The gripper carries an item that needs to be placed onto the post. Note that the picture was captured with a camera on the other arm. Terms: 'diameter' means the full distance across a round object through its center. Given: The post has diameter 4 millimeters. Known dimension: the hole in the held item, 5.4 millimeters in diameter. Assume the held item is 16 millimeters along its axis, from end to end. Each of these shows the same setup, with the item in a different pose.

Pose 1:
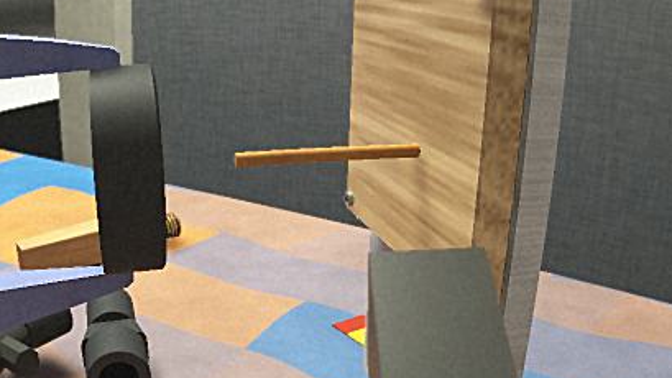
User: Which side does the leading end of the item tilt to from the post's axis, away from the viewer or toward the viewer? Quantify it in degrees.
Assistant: 0°
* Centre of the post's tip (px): (235,160)
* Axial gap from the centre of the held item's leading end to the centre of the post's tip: 22 mm

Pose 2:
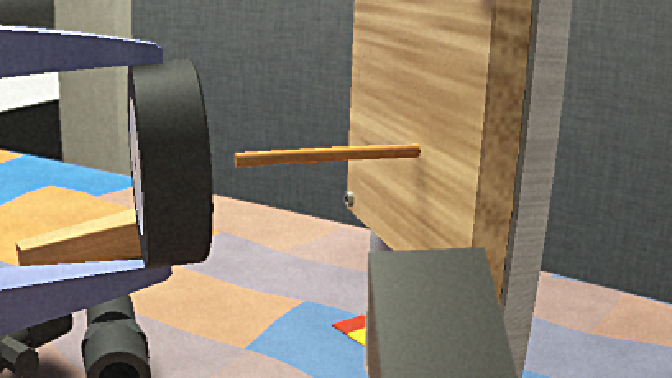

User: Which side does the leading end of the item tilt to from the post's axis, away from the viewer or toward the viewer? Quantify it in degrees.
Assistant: Away, 1°
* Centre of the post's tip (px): (235,160)
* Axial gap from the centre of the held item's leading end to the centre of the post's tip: 11 mm

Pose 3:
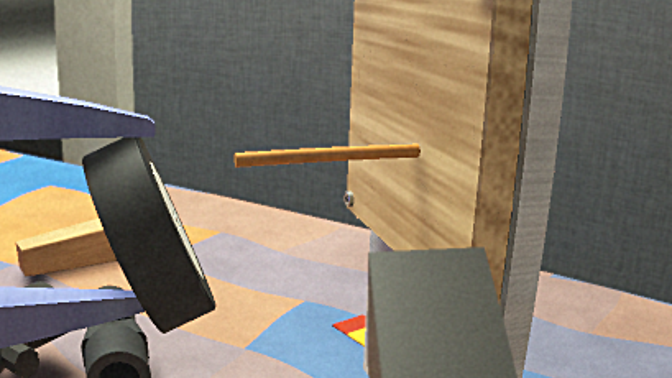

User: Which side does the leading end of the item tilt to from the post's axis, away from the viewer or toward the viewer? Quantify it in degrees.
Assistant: Toward, 7°
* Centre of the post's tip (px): (235,160)
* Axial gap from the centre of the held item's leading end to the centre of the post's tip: 16 mm

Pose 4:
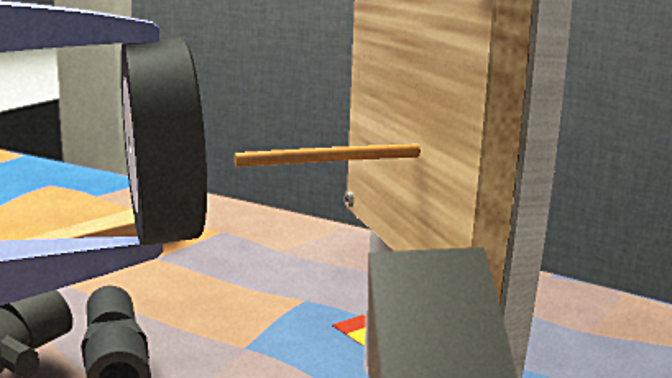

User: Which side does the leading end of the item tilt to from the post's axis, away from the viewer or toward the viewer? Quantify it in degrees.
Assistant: Away, 1°
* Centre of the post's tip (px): (235,160)
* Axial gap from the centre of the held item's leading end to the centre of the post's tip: 12 mm

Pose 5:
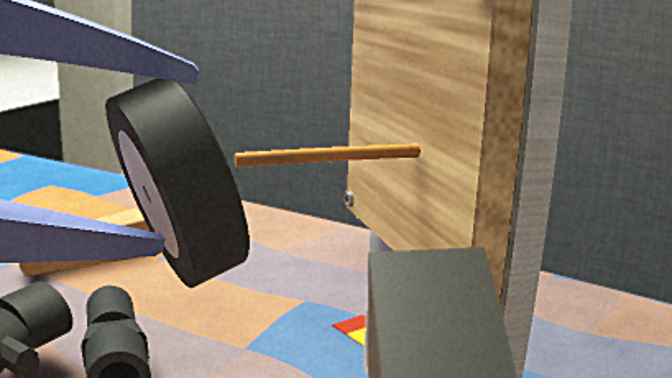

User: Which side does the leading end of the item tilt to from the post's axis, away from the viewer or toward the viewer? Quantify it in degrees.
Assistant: Away, 7°
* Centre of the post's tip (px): (235,160)
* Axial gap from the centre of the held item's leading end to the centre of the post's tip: 10 mm

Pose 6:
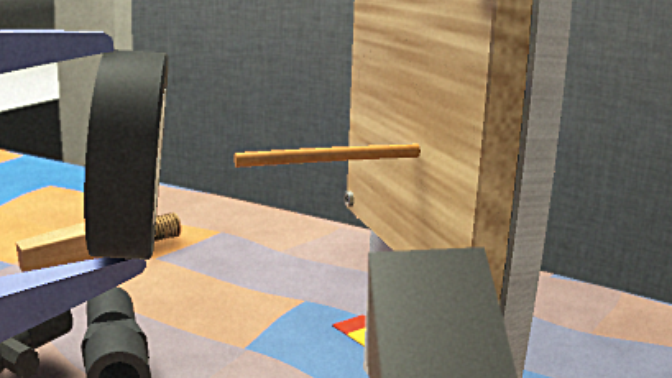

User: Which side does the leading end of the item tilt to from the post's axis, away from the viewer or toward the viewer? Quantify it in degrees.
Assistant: Toward, 5°
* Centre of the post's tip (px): (235,160)
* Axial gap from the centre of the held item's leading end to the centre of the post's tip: 21 mm

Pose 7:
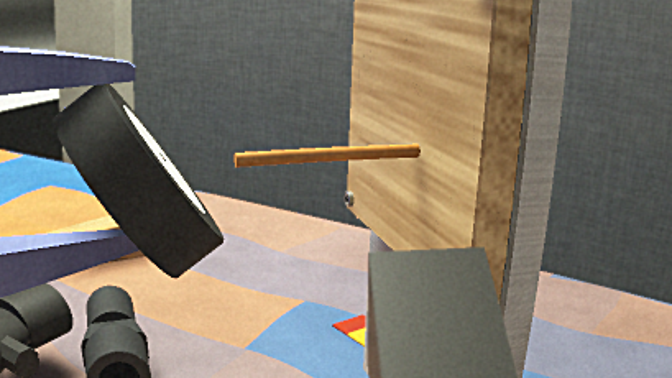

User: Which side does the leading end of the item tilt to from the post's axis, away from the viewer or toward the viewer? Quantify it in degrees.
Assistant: Toward, 9°
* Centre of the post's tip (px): (235,160)
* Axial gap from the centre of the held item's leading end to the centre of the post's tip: 19 mm

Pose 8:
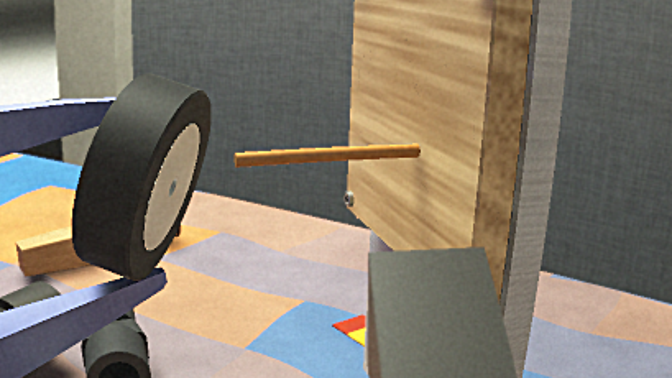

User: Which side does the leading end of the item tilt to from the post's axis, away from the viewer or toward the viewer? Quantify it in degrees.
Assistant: Toward, 21°
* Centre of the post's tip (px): (235,160)
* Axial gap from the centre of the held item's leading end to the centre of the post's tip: 17 mm
